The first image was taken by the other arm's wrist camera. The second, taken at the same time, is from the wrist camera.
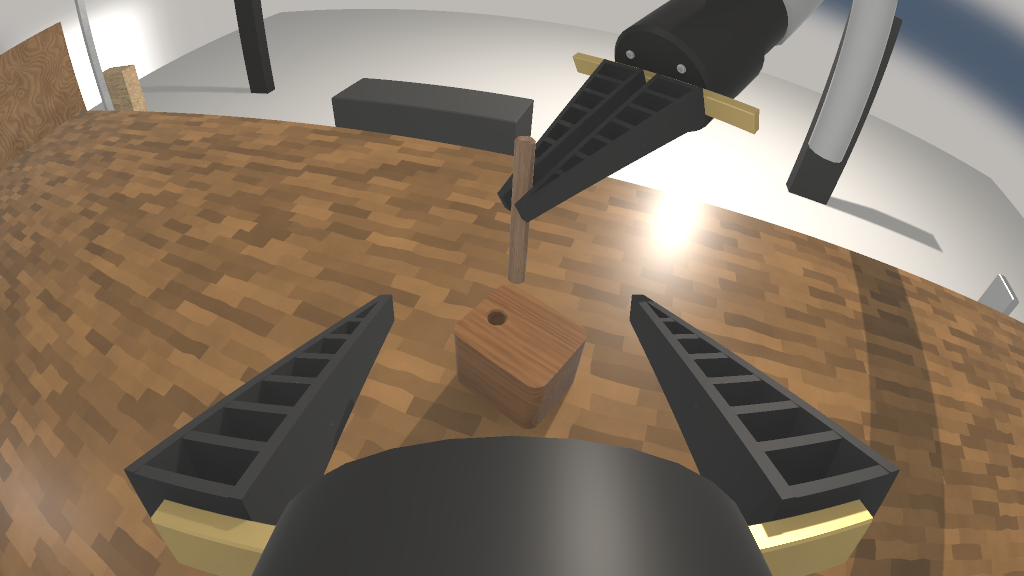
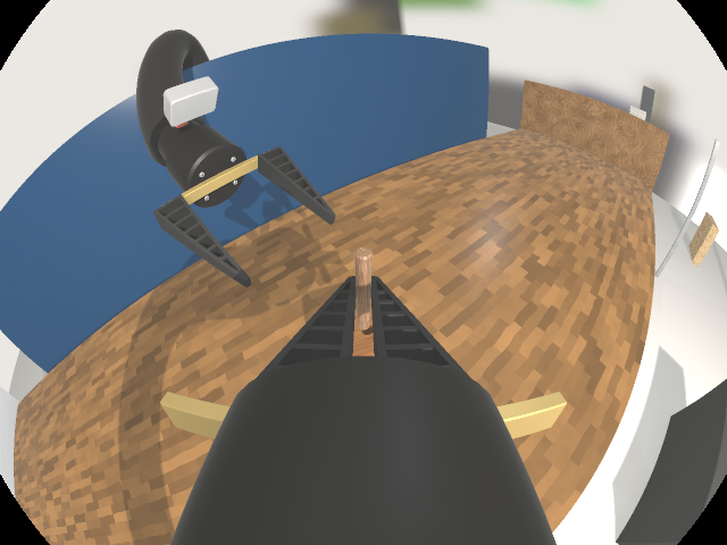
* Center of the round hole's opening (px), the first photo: [496, 317]
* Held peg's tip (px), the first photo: [516, 280]
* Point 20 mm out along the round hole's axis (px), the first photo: [497, 291]
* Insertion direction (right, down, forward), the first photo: [-0.06, 0.70, 0.71]
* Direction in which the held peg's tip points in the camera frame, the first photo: [-0.05, 0.79, 0.61]
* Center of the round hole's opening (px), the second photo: [367, 329]
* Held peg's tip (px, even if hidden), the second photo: [363, 325]
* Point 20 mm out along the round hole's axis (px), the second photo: [364, 315]
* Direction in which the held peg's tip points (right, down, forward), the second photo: [0.00, 0.65, 0.76]
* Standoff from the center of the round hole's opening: 23 mm
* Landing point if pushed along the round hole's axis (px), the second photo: [366, 340]
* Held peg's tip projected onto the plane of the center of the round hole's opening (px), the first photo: [513, 309]

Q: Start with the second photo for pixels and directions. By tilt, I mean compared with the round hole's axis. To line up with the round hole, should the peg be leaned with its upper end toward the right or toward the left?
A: Its upper end should be leaned toward the left.

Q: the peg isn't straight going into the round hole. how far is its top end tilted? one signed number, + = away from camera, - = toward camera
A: -5°

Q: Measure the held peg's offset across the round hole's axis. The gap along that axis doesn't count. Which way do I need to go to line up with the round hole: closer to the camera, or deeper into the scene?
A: Deeper into the scene.

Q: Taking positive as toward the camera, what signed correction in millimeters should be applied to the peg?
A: -11 mm

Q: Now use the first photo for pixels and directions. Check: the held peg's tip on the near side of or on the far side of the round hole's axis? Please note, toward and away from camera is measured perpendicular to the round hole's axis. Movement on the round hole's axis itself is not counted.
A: Far side

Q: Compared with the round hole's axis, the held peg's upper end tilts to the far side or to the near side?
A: Far side

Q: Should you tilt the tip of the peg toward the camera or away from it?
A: away

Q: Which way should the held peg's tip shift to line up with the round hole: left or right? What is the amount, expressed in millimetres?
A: 9 mm left

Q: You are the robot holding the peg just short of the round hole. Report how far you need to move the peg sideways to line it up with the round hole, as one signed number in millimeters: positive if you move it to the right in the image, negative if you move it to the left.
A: -9 mm
